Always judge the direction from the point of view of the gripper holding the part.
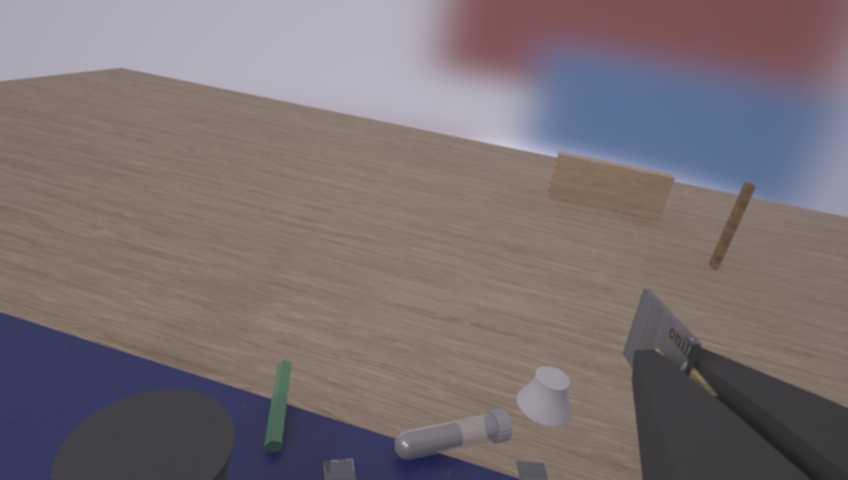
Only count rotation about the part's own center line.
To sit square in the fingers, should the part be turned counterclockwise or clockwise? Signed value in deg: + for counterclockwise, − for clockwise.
12.2
